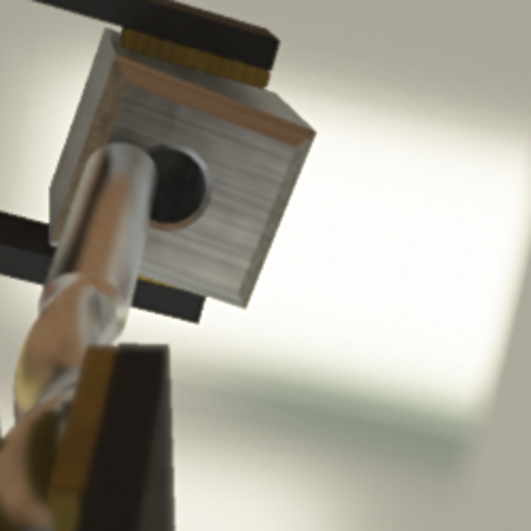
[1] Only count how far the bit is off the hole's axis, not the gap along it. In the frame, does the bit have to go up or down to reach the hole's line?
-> It has to go down in the frame.

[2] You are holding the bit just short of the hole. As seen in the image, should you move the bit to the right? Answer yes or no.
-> Yes

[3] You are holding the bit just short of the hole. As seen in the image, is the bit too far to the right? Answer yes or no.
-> No

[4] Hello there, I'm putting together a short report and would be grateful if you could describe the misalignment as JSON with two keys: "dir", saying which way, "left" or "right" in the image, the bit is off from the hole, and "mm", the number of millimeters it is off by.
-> {"dir": "left", "mm": 5}

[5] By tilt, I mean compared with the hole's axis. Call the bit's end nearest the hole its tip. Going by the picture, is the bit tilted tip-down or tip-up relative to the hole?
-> tip-up

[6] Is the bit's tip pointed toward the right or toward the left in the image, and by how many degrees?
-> Toward the right, 9.8°
